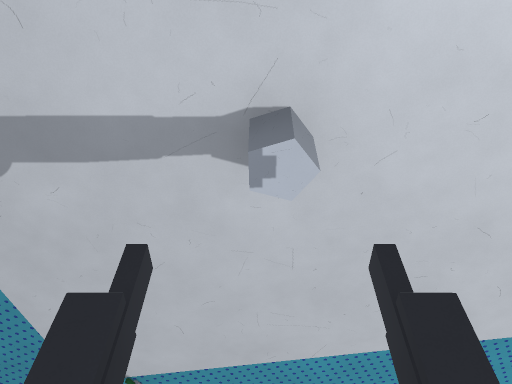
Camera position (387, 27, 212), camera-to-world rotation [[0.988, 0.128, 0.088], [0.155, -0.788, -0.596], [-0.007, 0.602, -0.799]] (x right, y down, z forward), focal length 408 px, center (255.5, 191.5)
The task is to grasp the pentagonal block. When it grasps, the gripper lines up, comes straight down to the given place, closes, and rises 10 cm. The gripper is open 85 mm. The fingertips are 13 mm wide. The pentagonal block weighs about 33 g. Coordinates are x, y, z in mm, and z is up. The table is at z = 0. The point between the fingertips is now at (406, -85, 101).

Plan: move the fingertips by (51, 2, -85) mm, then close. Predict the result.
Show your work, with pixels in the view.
Open fingertips: (274, 153) and (426, 153)
Their height above the table: 16 mm
Way in: a finger hits the pentagonal block at (274, 183).
Answer: A finger hits the pentagonal block on the way in.
